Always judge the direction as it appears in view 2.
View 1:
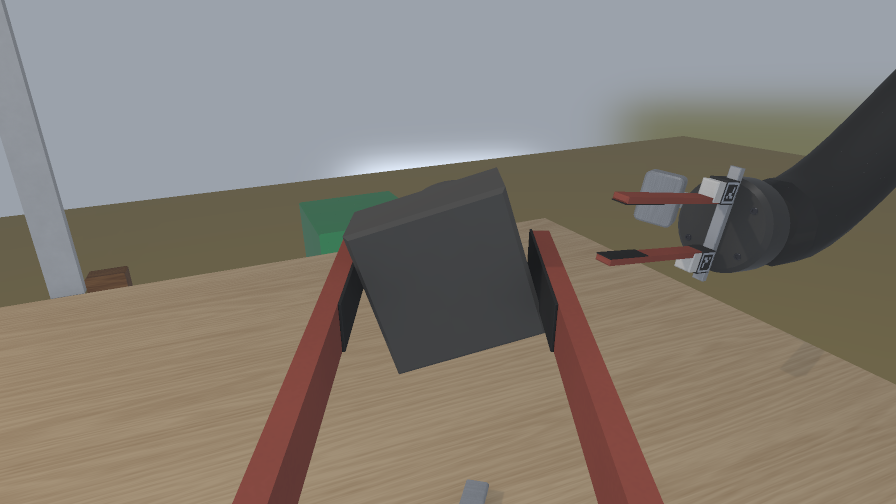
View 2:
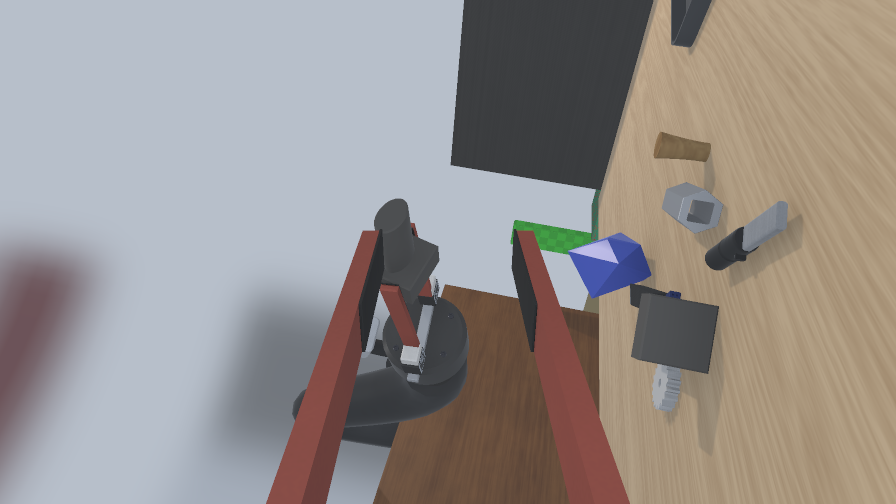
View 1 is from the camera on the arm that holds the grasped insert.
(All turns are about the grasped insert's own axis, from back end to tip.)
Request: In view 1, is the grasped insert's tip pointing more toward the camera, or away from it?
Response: Away
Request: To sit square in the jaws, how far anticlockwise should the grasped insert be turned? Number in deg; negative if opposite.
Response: 18
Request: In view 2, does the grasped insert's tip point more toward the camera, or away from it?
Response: Toward
